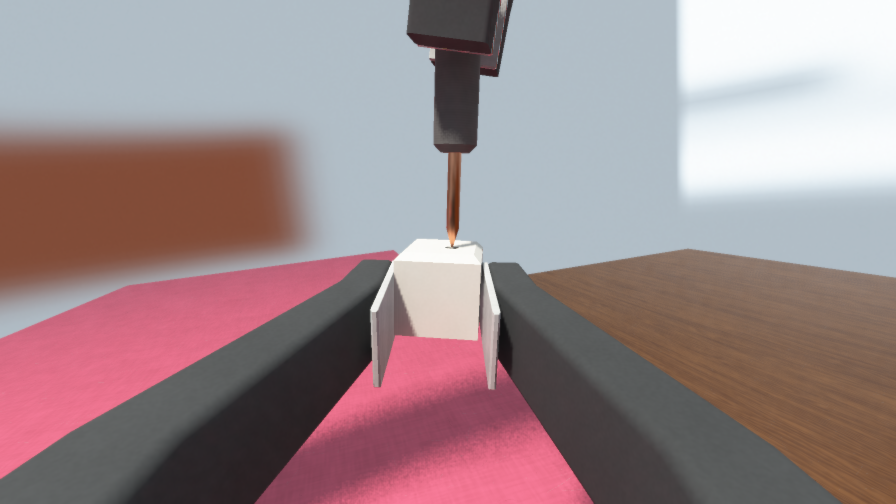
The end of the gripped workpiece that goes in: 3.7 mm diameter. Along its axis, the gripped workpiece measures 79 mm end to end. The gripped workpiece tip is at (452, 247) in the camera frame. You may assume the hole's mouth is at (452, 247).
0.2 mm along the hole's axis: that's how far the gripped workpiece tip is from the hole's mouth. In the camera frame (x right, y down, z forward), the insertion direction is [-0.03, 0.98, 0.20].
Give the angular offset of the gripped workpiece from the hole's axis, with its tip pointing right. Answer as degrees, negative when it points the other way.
0
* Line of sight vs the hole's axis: 80°
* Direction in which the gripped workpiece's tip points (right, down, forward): [-0.03, 0.98, 0.20]
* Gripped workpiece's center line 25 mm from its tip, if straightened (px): (454, 159)
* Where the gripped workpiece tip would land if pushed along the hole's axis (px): (452, 247)
